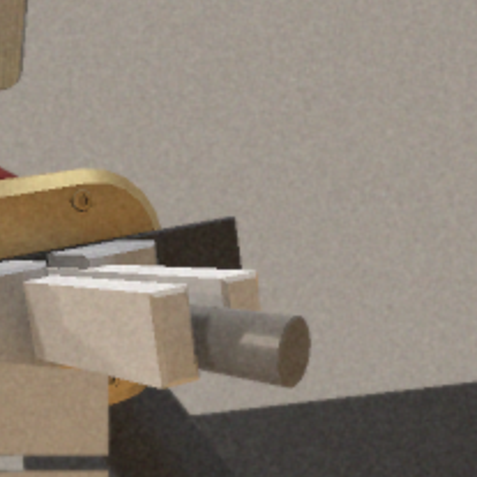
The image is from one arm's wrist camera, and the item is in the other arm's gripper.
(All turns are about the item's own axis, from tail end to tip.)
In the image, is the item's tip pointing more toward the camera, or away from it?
Toward
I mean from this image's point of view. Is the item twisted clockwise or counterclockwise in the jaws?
Clockwise
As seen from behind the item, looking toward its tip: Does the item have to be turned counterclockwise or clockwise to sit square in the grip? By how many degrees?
Clockwise, 16 deg
